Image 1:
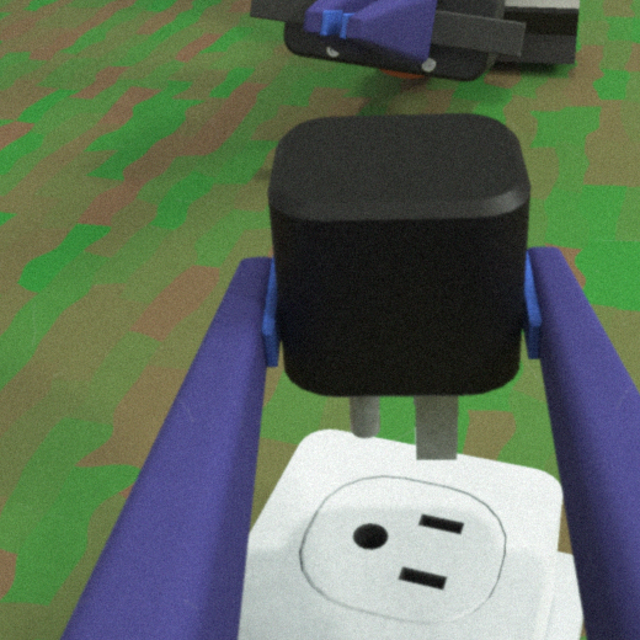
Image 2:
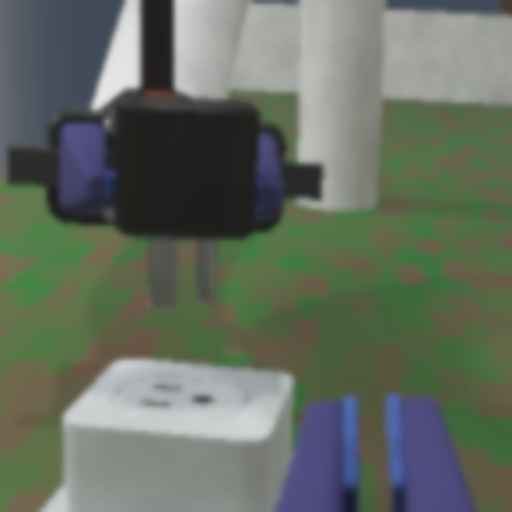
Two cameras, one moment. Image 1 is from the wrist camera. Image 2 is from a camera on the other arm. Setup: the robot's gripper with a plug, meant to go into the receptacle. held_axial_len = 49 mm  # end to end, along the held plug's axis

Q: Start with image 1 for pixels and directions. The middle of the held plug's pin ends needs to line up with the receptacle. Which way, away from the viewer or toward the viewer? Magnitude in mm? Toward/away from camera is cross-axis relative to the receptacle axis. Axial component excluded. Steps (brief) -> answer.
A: Image 1: leading end at (402, 430), receptacle at (403, 543)
Image 2: leading end at (182, 302), receptacle at (180, 397)
Let g be the gap along the axis, d the offset away from image 1's camera, and s the offset to the right in image 1
s ≈ 0.0 mm
In image 1 it looks 17.3 mm out along the axis: 0.69 g + 0.72 d = 17.3
In image 2 it looks 23.7 mm out along the axis: 0.94 g - 0.34 d - 0.02 s = 23.7
Solving: g = 25.2 mm, d = -0.1 mm
So: away, 0.1 mm

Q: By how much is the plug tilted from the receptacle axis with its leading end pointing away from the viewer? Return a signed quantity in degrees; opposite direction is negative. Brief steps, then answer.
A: Leading end at (402, 430)
30 mm back along its center line: (399, 273)
If it were straight, that would be at (401, 269)
The difference has a component of 4.6 px toward the viewer
At about 3.58 px/mm, that's 4.6 / 3.58 = 1.3 mm
Its tail end leans asin(1.3 / 30) = 2° that way, so its leading end points away from the viewer
So: 2

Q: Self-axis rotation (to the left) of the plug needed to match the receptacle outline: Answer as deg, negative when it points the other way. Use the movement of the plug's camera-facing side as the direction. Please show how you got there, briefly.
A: Across its leading end, its midline runs from (350, 431) to (453, 429)
Matched to the receptacle, that would run from (353, 420) to (452, 440)
So it's rolled about 17° to the right
So: 17
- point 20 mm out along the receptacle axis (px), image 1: (402, 454)
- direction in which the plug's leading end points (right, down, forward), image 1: [0.04, 0.85, 0.52]
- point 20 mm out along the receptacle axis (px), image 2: (181, 322)
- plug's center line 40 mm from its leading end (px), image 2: (185, 138)
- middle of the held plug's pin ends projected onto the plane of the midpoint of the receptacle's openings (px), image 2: (180, 397)
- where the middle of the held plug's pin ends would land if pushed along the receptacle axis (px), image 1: (402, 544)
